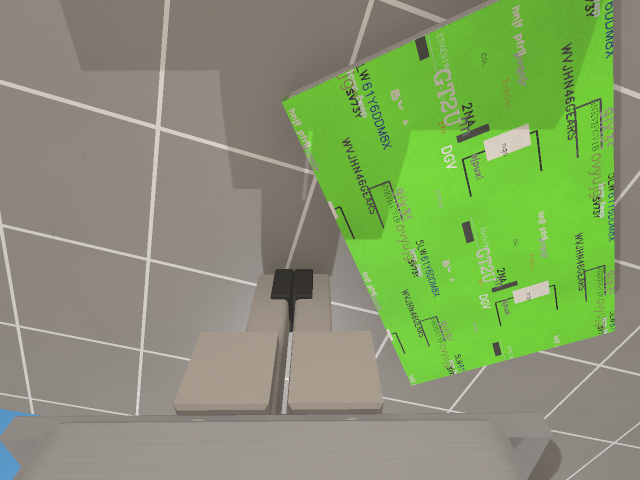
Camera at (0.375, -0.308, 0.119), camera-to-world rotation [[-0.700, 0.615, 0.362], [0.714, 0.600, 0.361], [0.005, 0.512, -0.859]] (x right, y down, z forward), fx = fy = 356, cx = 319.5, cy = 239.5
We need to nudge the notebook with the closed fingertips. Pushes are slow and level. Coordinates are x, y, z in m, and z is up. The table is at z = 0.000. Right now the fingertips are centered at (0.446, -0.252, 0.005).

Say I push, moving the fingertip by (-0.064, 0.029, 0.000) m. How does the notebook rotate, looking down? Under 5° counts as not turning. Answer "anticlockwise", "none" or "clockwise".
none

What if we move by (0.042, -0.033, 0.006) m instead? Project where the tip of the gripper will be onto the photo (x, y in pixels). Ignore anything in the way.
(161, 309)

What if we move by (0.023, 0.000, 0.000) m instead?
(259, 316)

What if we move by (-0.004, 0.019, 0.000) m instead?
(335, 307)

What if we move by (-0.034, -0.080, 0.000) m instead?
(168, 65)
